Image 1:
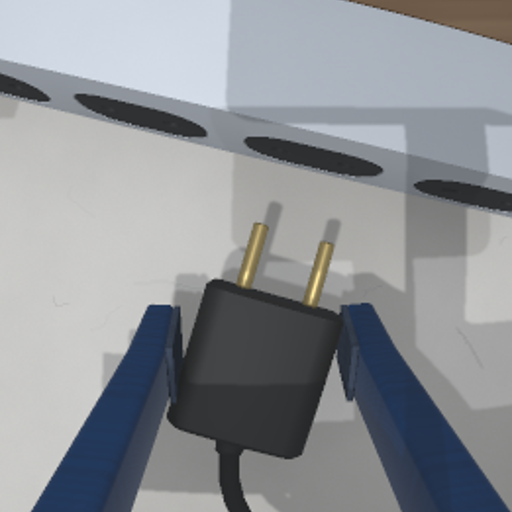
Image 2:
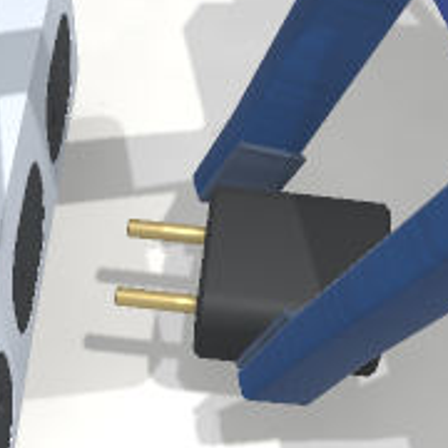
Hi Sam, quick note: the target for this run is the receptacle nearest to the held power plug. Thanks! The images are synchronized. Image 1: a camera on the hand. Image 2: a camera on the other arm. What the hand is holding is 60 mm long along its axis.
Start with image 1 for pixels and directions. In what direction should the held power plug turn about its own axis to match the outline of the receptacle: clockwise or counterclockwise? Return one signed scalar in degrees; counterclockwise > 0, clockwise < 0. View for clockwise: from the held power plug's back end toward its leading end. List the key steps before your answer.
Across its leading end, its midline runs from (254, 221) to (334, 244)
Matched to the receptacle, that would run from (254, 221) to (335, 244)
So it's rolled about 1° clockwise
=> 1

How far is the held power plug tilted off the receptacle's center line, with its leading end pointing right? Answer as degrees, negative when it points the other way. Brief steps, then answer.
Leading end at (294, 233)
50 mm back along its center line: (243, 402)
If it were straight, that would be at (251, 405)
The difference has a component of 8.0 px left
At about 3.62 px/mm, that's 8.0 / 3.62 = 2.2 mm
Its back end leans asin(2.2 / 50) = 3° that way, so its leading end points right
=> 3

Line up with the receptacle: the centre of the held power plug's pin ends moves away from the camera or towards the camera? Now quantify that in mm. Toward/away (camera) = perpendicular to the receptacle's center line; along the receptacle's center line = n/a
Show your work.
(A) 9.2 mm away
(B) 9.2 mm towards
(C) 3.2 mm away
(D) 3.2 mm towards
Image 1: leading end at (294, 233), receptacle at (312, 158)
Image 2: leading end at (122, 261), receptacle at (29, 247)
Let g be the gap along the axis, d the offset away from image 1's camera, and s the offset to the right in image 1
s ≈ -0.1 mm
In image 1 it looks 21.3 mm out along the axis: 0.98 g + 0.19 d = 21.3
In image 2 it looks 1.7 mm across the axis (down is positive): 0.51 d - 0.86 s = 1.7
Solving: g = 21.1 mm, d = 3.2 mm
=> D
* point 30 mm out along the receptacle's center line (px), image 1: (287, 264)
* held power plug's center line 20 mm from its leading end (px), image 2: (209, 270)
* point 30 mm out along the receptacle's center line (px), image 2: (160, 256)
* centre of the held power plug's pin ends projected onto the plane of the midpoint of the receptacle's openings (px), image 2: (31, 255)
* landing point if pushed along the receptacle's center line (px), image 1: (312, 160)

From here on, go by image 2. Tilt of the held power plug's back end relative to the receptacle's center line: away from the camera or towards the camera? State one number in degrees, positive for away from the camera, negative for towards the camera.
-1

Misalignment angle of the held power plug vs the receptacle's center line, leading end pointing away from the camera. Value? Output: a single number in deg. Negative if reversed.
1
